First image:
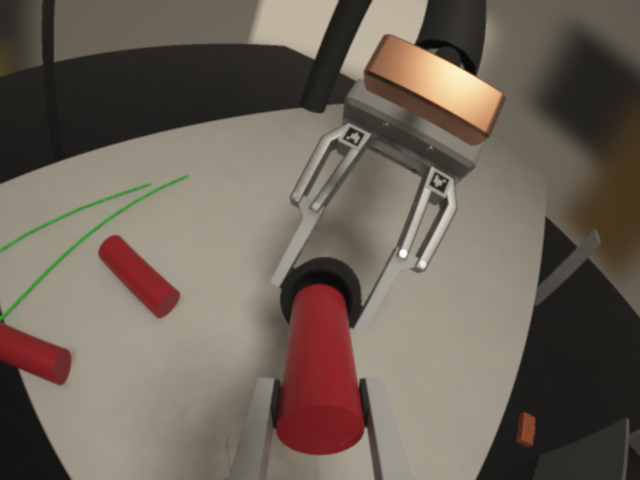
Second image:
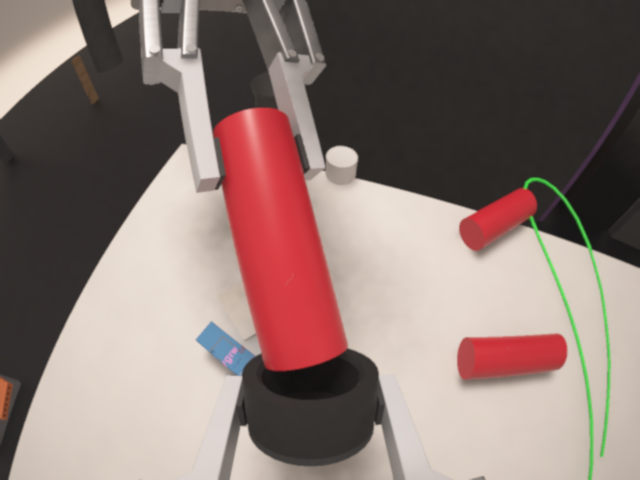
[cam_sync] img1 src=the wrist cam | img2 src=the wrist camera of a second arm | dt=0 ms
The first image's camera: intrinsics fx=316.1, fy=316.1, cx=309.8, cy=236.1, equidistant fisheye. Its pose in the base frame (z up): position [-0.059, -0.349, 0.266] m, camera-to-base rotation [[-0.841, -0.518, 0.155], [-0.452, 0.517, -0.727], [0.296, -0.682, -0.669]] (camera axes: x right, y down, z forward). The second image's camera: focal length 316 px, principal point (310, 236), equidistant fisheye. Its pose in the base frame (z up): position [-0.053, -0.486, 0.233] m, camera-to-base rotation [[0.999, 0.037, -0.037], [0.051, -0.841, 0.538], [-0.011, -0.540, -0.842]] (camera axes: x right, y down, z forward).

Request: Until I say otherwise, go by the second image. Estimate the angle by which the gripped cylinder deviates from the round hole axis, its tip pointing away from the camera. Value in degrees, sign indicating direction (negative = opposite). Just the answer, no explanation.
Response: -11
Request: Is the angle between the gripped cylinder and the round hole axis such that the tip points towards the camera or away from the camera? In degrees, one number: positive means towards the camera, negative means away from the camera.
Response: 11
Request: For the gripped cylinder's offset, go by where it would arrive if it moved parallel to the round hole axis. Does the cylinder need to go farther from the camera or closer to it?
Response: Closer to the camera, by 3 mm.
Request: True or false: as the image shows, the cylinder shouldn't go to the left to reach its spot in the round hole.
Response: True
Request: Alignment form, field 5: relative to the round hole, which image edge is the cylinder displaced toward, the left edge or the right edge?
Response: Left edge
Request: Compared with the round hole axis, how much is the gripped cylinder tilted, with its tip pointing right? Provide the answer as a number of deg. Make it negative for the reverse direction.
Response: 14
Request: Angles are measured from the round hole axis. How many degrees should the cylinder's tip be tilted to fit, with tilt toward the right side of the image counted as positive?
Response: -14°
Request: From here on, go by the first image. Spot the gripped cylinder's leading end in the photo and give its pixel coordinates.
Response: (319, 308)
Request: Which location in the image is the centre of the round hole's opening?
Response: (320, 301)
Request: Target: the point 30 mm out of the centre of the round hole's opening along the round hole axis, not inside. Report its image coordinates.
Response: (313, 314)
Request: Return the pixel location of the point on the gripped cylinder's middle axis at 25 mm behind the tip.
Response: (319, 332)
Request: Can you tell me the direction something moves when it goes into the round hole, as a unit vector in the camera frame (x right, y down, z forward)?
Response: [0.14, -0.02, 0.99]
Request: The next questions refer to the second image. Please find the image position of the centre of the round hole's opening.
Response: (310, 370)
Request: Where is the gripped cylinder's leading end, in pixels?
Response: (306, 354)
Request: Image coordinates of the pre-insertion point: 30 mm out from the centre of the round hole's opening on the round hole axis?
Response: (309, 292)
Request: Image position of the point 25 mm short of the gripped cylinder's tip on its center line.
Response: (289, 290)
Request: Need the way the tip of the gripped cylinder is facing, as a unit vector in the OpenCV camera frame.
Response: [0.25, 0.96, -0.11]
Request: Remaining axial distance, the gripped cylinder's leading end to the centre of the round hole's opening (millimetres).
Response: 5 mm
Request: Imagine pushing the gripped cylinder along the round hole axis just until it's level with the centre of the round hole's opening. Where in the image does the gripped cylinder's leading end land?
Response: (306, 367)
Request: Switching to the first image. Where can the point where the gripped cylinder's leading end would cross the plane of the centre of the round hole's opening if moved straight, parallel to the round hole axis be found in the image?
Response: (320, 306)
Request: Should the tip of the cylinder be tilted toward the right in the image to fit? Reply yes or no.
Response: yes
